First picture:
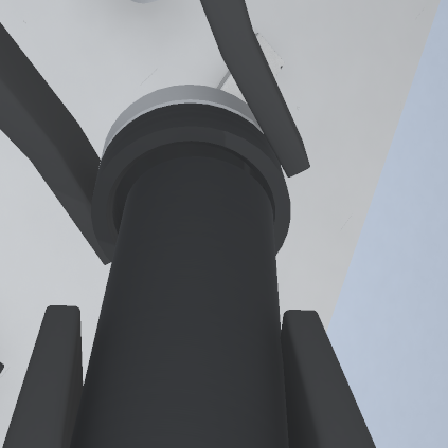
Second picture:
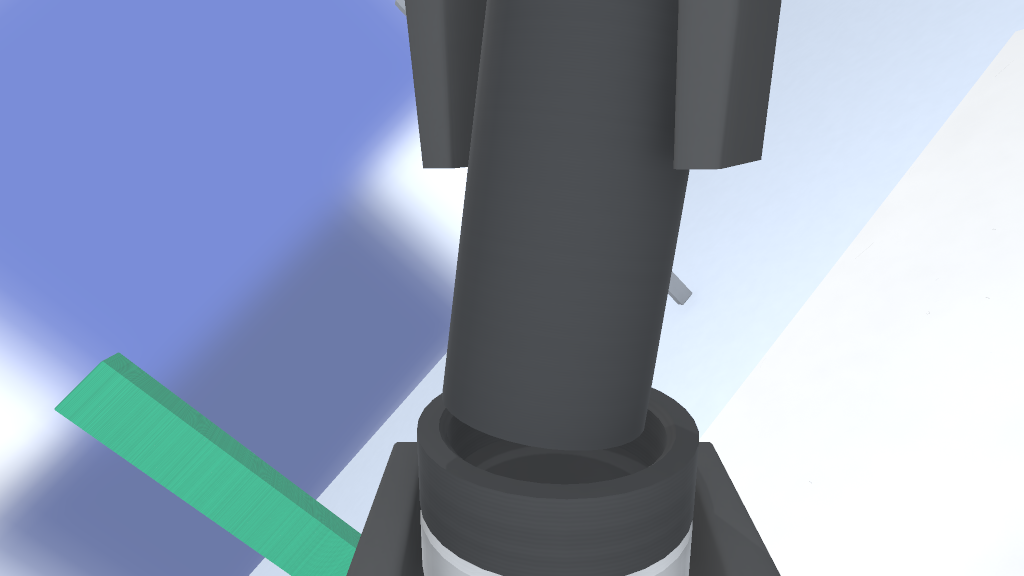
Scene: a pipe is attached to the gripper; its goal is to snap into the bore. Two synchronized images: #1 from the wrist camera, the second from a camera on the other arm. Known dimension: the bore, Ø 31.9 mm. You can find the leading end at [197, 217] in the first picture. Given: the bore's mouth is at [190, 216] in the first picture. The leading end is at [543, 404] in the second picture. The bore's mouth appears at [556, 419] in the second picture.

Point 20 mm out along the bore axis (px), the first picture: [192, 277]
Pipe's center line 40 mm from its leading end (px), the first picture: [184, 388]
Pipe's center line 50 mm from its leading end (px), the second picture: [594, 45]
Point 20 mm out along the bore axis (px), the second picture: [558, 287]
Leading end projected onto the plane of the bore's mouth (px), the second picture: [542, 421]
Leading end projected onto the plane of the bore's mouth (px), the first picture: [197, 210]
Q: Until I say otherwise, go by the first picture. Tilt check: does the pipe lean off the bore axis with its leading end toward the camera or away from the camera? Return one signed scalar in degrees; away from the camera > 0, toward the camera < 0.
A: -7
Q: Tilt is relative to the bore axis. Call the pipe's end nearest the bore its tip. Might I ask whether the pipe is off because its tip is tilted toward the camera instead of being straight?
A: Yes
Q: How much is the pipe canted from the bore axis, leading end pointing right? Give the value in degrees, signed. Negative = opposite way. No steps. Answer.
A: 5
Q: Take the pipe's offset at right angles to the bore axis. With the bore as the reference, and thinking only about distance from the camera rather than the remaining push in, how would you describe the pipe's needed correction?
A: Further from the camera
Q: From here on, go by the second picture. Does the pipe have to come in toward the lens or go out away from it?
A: out
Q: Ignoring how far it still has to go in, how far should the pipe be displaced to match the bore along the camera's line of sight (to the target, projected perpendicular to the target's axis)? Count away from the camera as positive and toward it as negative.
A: +1 mm
